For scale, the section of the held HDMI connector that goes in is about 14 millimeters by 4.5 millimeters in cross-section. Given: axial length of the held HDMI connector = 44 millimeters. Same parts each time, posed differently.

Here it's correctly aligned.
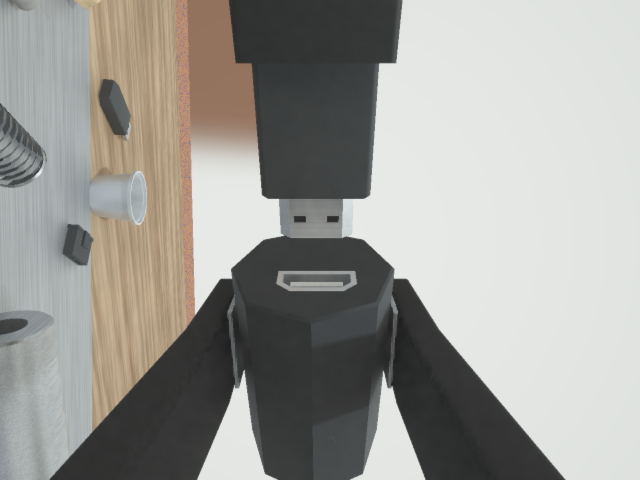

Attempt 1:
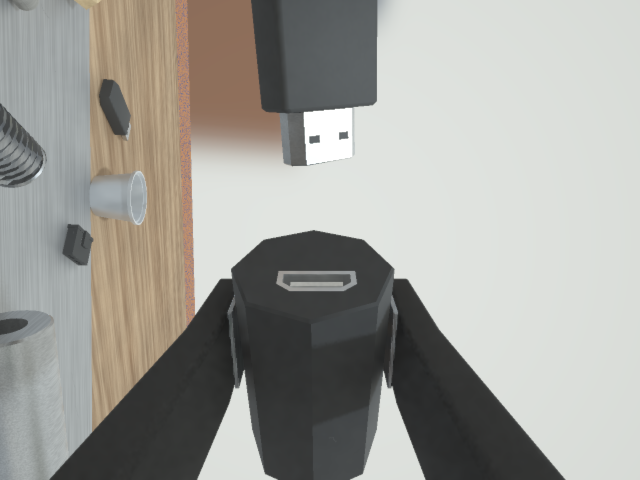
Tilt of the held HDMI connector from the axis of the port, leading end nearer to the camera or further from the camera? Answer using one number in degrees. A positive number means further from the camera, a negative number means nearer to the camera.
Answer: -7
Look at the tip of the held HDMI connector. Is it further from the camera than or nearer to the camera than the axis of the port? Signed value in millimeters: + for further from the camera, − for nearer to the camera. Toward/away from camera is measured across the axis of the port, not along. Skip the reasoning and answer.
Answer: +1.4
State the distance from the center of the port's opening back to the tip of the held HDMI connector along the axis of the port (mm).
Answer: 25.7 mm

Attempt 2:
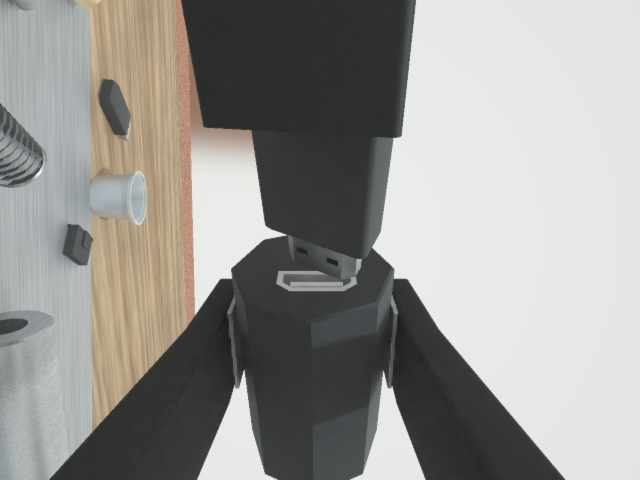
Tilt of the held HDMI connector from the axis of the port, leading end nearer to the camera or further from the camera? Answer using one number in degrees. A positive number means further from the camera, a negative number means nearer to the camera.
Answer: +15
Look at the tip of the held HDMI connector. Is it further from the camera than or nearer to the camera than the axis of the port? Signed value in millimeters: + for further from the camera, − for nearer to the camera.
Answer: -4.4
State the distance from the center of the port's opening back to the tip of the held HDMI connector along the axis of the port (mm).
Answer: 7.1 mm

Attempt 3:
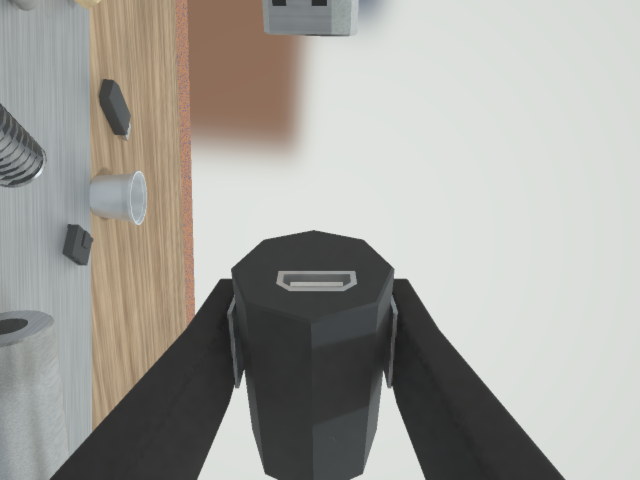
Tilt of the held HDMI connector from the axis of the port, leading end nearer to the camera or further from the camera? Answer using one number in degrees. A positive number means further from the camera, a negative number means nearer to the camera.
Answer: +2
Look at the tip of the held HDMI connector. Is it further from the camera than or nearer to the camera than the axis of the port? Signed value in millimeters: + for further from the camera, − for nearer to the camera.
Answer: -3.4
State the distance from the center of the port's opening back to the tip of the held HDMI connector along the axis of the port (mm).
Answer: 46.1 mm

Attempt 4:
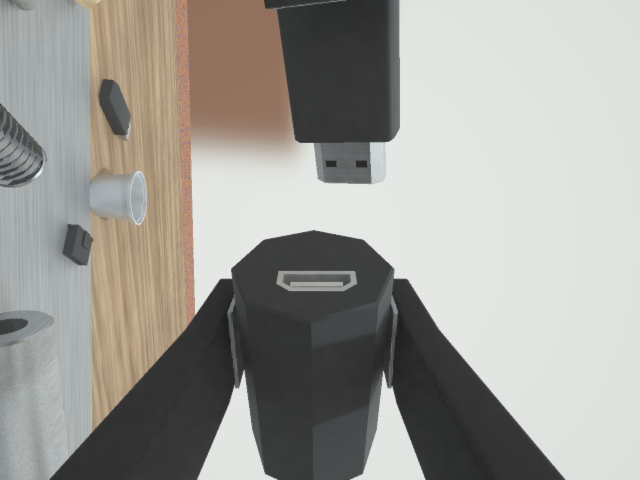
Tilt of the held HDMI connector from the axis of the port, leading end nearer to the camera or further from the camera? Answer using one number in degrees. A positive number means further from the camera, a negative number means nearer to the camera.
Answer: +1
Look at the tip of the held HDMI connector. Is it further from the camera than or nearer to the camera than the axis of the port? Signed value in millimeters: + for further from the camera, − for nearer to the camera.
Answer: +8.7
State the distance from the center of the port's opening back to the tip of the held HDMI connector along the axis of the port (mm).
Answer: 19.4 mm

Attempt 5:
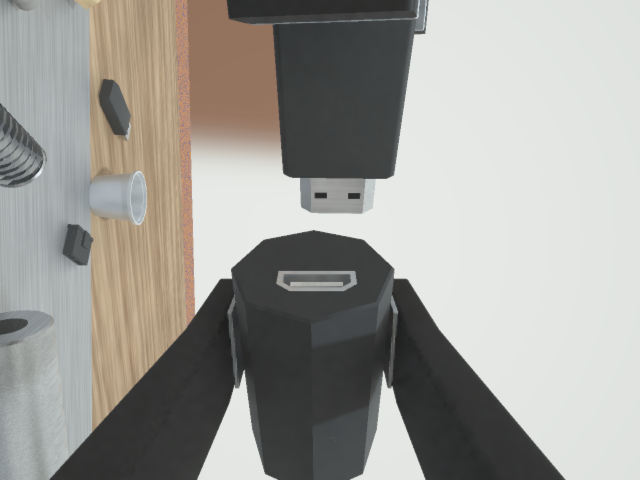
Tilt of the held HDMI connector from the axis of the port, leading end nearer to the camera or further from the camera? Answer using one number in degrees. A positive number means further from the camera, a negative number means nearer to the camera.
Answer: +11
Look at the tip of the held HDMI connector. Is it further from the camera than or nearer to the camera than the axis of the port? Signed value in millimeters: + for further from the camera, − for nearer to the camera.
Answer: +2.2
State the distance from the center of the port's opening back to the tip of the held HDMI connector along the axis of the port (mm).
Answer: 16.0 mm

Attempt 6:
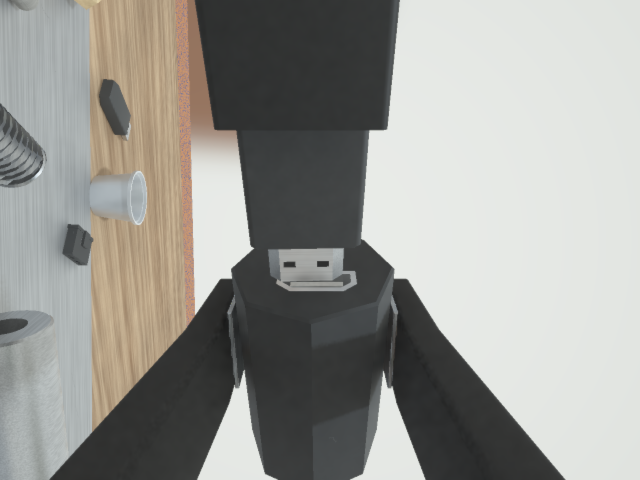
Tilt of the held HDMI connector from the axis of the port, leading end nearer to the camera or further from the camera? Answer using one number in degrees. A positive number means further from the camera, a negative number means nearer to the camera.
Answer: +6
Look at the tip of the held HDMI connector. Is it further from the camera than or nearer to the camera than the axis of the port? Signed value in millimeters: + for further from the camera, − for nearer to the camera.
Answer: -4.3
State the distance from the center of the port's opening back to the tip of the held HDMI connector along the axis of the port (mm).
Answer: 4.6 mm

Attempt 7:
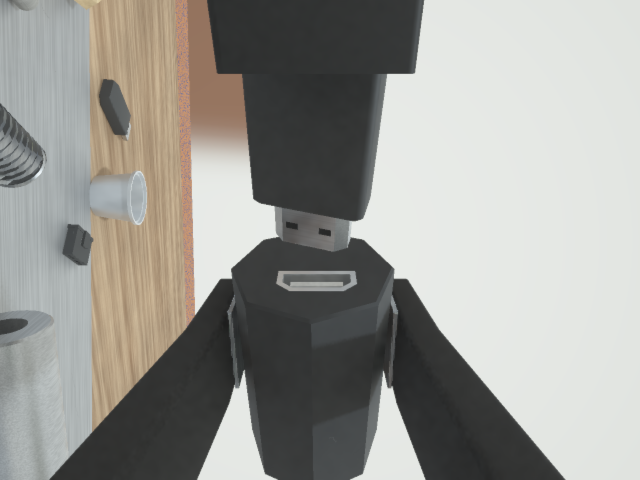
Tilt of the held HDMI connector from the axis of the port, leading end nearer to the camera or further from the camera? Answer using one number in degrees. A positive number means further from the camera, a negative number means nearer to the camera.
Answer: +10
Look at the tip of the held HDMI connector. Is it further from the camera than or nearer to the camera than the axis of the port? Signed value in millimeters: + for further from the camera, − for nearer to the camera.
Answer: -3.3
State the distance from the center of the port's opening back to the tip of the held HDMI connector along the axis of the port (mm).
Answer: 11.7 mm
